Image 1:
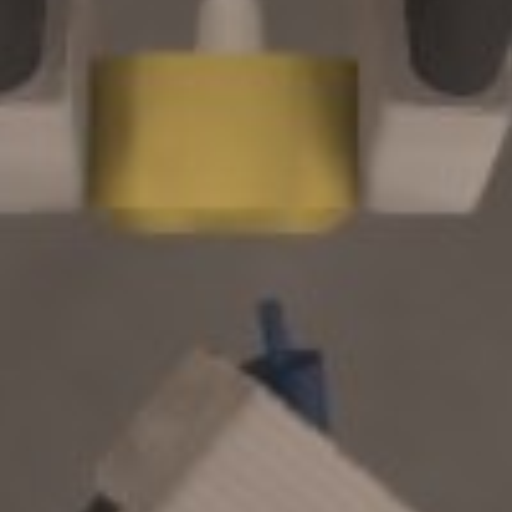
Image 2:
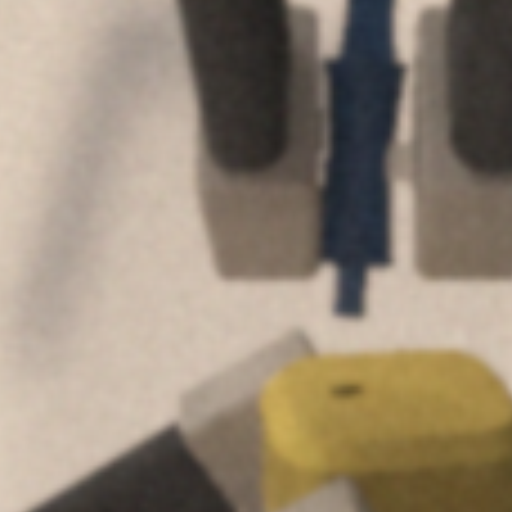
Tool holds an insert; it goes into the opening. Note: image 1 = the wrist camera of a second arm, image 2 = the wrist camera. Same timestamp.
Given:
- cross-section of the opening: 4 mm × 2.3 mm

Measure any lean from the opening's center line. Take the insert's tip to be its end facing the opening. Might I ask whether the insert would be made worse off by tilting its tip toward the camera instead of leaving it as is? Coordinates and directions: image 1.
Yes

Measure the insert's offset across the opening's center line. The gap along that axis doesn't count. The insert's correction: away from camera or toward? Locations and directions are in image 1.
Toward the camera.

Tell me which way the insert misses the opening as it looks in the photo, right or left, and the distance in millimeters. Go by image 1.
Right, 4 millimeters

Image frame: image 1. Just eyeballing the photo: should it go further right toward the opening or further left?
It should go further left.

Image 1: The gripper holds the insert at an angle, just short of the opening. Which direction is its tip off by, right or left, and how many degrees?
Left, 12 degrees

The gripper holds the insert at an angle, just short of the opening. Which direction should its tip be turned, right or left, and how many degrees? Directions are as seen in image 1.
Right, 12 degrees

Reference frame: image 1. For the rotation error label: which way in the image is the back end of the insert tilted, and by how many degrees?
Right, 12°
